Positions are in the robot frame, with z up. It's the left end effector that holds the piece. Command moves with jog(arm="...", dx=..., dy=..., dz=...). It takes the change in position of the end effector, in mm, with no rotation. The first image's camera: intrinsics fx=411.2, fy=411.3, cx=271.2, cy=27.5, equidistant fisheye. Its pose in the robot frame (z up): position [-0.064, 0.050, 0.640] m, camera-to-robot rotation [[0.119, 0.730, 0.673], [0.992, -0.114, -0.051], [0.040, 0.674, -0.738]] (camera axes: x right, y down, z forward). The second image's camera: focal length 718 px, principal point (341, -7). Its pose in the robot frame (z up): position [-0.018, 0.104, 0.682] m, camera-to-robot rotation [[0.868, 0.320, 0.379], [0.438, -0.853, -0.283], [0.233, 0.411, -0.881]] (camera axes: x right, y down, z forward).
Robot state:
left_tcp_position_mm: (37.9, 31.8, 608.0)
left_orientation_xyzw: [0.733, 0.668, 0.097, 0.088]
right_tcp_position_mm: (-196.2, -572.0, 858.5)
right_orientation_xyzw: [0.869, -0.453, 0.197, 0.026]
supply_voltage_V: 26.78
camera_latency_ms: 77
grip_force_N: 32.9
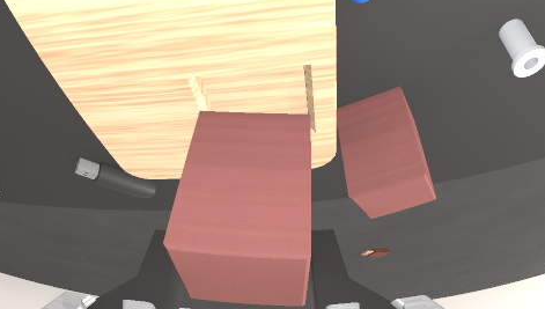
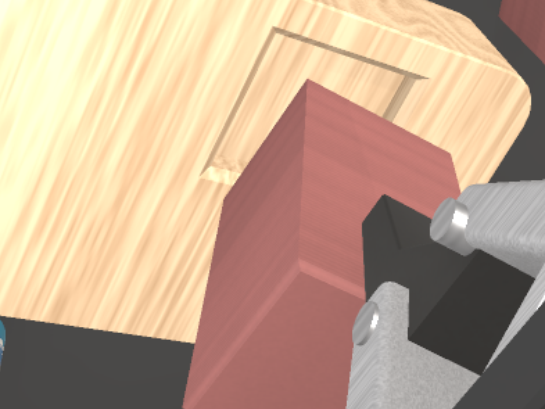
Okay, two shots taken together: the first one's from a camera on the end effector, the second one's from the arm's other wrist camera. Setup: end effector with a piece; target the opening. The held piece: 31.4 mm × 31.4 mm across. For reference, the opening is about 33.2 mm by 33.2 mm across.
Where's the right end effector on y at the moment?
-572.0 mm

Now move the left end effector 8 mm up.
jog(arm="left", dx=0.0, dy=0.0, dz=8.0)
